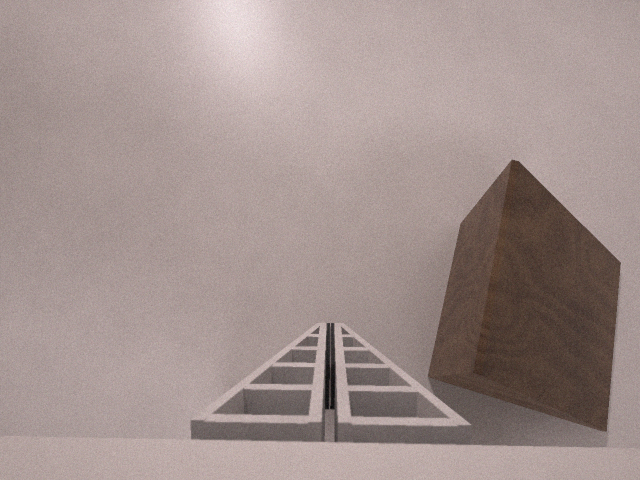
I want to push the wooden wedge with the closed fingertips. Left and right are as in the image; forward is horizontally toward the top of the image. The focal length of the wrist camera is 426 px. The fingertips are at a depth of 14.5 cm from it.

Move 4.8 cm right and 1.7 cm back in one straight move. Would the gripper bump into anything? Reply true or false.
true
